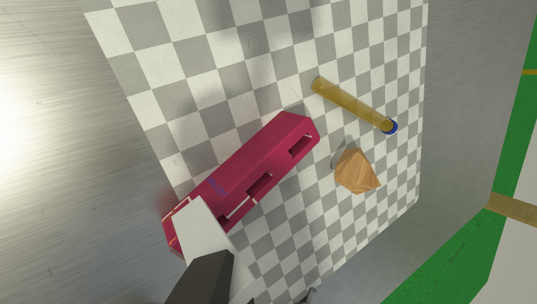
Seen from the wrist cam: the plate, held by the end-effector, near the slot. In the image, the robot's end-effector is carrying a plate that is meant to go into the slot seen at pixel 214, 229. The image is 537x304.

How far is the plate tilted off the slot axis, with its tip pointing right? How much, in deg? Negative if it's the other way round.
1

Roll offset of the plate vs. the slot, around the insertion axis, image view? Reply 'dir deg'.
cw 6

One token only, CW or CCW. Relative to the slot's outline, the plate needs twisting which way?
CCW

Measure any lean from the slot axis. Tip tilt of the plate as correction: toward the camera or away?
As correction, the tip should be tilted 2° toward the camera.

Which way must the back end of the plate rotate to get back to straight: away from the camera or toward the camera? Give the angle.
Away from the camera, 2°

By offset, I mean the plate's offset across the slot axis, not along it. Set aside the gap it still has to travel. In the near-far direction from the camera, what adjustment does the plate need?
Move it farther from the camera.

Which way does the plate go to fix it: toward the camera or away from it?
Away from the camera, 22 mm.

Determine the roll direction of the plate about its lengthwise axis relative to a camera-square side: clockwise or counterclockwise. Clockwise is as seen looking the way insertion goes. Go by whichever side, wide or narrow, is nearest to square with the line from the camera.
Counterclockwise

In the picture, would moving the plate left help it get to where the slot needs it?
No

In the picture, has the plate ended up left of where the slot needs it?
Yes
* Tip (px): (188, 209)
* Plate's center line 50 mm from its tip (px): (220, 275)
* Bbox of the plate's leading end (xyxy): [170, 194, 205, 224]
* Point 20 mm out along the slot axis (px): (227, 250)
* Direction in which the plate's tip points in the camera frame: [-0.50, -0.24, 0.83]
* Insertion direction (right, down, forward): [-0.52, -0.27, 0.81]
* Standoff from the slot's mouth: 3 mm
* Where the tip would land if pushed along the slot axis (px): (187, 206)
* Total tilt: 3 degrees
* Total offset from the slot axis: 23 mm
